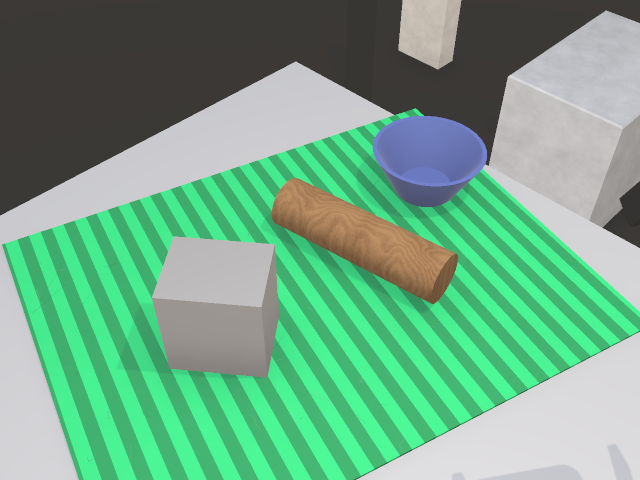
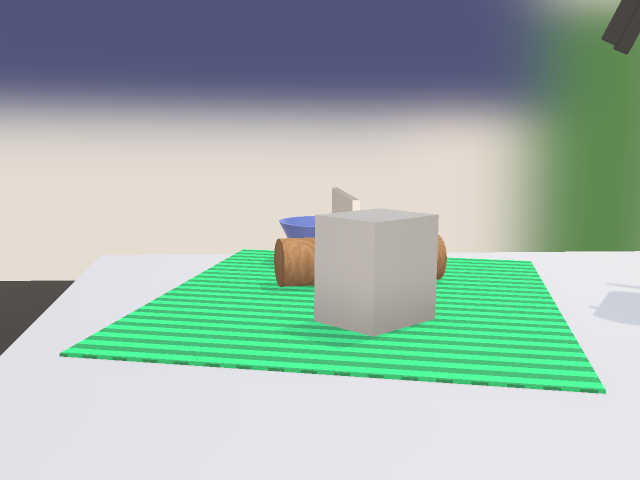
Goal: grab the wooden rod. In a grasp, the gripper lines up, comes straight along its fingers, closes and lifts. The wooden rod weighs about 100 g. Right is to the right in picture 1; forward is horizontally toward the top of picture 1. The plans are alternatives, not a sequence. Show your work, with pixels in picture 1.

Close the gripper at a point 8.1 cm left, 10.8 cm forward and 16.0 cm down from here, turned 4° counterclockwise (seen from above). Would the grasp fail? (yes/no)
Open fingertips: (390, 279) and (485, 261)
Their height above the table: 3.5 cm
Way in: clear.
The fingers overlap it by 0.3 cm from their tips.
They meet a corner or a slope.
That's too steep for friction to hold.
Answer: yes

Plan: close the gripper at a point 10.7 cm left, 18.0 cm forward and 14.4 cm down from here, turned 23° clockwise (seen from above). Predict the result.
Open fingertips: (347, 177) and (441, 190)
Their height above the table: 5.1 cm
Way in: clear.
Between the pads: nothing. They close 2.1 cm to the side of it.
Answer: The fingers miss it, and close on air.

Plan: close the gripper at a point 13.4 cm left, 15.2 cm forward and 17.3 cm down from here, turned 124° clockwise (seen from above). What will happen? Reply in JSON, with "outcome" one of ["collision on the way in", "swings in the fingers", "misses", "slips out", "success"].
Open fingertips: (340, 270) and (373, 209)
Their height above the table: 2.2 cm
Way in: clear.
The fingers overlap it by 2.2 cm from their tips.
Width at the pads: 4.0 cm
Once gripped, the pads press on it about 15° from head-on.
Weight: about 100 g
Center of mass: (361, 238)
The pads can hold that.
Answer: {"outcome": "success"}

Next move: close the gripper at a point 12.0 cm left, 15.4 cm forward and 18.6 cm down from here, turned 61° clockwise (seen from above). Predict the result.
Open fingertips: (345, 223) and (408, 274)
Their height above the table: 0.9 cm
Way in: a finger hits the wooden rod at (323, 204).
Answer: A finger hits the wooden rod on the way in.

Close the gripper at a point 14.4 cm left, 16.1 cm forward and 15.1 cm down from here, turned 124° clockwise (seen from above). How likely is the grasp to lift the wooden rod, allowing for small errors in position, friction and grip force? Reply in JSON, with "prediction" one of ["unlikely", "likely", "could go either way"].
Open fingertips: (325, 238) and (360, 179)
Their height above the table: 4.4 cm
Way in: clear.
Between the pads: nothing. They close 0.3 cm short of it.
Answer: {"prediction": "unlikely"}

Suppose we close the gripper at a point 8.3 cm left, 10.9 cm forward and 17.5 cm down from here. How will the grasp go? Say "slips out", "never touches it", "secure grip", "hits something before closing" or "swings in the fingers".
Open fingertips: (385, 291) and (480, 277)
Their height above the table: 2.0 cm
Way in: clear.
The fingers overlap it by 1.6 cm from their tips.
They meet a corner or a slope.
That's too steep for friction to hold.
Answer: slips out
